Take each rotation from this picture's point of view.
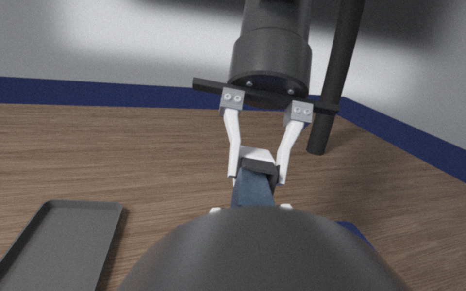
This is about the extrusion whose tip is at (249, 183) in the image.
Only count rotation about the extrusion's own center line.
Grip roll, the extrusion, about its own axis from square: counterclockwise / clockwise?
Clockwise
